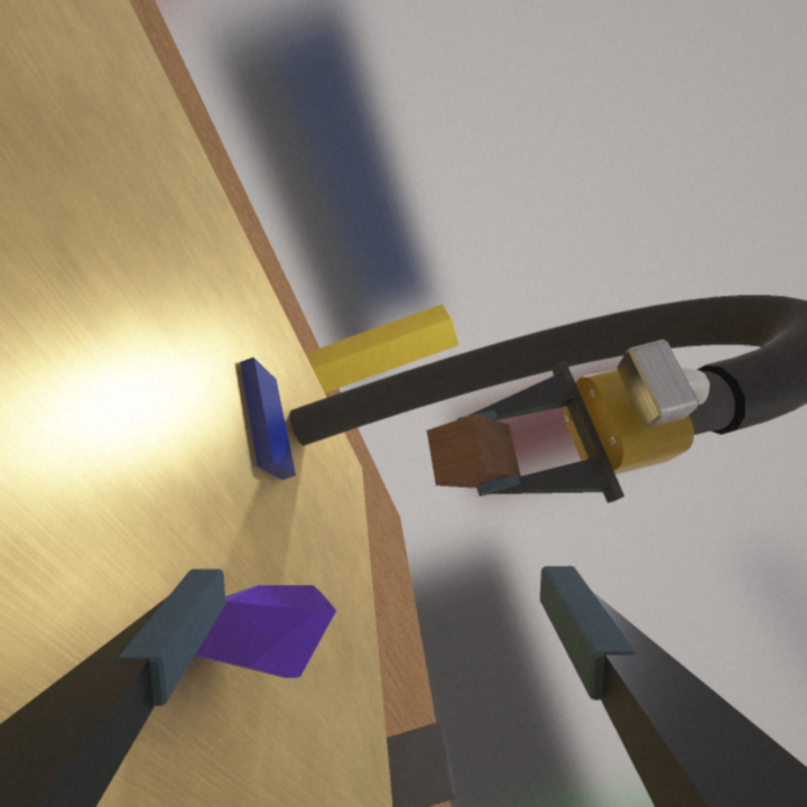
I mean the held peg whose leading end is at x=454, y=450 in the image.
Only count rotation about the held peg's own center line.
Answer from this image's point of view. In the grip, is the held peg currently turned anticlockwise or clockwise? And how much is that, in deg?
7.5 degrees clockwise
